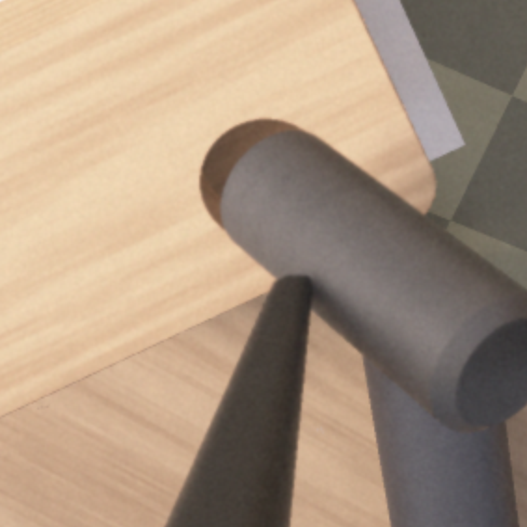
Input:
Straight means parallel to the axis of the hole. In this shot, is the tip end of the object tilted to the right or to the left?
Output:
It's tilted to the left.
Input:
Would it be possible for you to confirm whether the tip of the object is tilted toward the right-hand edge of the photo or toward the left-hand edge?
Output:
It is tilted toward the left-hand edge.
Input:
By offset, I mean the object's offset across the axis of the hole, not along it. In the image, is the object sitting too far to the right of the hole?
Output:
Yes
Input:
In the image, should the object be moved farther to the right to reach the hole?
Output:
No
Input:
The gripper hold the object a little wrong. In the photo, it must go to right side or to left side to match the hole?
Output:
Left side
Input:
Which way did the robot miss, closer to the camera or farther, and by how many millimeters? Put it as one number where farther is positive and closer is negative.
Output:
-4.0 mm
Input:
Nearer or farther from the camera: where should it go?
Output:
farther
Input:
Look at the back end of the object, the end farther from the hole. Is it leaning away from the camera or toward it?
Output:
Away
